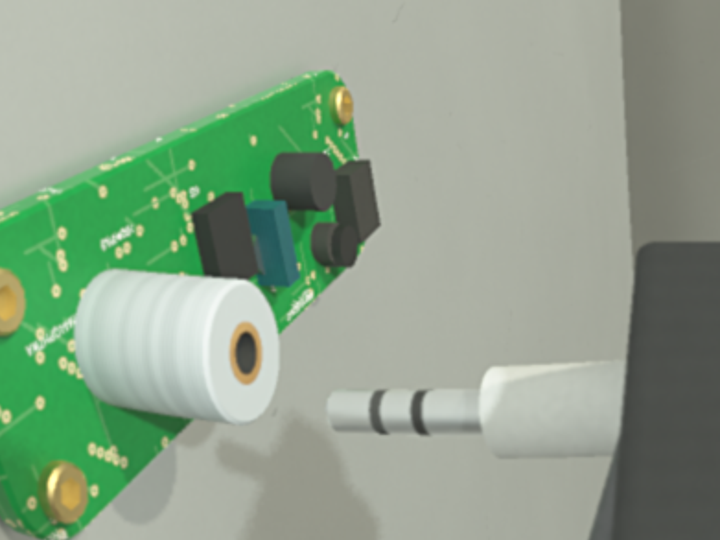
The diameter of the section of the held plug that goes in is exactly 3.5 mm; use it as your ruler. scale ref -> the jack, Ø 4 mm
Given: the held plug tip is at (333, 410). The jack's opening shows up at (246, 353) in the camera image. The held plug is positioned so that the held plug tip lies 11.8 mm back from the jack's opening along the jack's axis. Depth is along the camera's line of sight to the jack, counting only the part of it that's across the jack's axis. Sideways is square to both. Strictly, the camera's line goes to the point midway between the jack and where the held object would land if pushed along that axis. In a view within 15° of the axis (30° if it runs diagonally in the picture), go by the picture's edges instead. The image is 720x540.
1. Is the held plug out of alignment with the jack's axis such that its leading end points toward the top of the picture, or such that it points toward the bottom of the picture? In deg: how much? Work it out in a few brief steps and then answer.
Leading end at (333, 410)
20 mm back along its center line: (577, 410)
If it were straight, that would be at (584, 420)
The difference has a component of 11.3 px toward the top of the picture
At about 13.48 px/mm, that's 11.3 / 13.48 = 0.8 mm
Its back end leans asin(0.8 / 20) = 2° that way, so its leading end points toward the bottom of the picture
Answer: Down, 2 deg
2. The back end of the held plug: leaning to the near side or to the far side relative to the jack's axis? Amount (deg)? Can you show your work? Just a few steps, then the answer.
Leading end at (333, 410)
20 mm back along its center line: (577, 410)
If it were straight, that would be at (584, 420)
The difference has a component of 5.4 px to the near side
At about 2.89 px/mm, that's 5.4 / 2.89 = 1.9 mm
Its back end leans asin(1.9 / 20) = 5° that way, so its leading end points to the far side
Answer: Near side, 5 deg
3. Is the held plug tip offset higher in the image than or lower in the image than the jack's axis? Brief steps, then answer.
Leading end at (333, 410), jack at (246, 353)
Gap along the axis ≈ 11.8 mm
Pushed straight in, it lands at (208, 397)
Its miss has a component of 48.2 px toward the bottom of the picture
Scale that way ≈ 11.47 px/mm
Offset = 48.2 / 11.47 = 4.2 mm
Answer: Lower
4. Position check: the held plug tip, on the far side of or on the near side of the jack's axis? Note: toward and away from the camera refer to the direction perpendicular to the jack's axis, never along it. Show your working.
Leading end at (333, 410), jack at (246, 353)
Gap along the axis ≈ 11.8 mm
Pushed straight in, it lands at (208, 397)
Its miss has a component of 36.7 px to the near side
Scale that way ≈ 6.14 px/mm
Offset = 36.7 / 6.14 = 6.0 mm
Answer: Near side
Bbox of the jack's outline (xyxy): [234, 331, 257, 375]
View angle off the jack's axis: 59 deg
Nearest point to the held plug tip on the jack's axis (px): (364, 362)
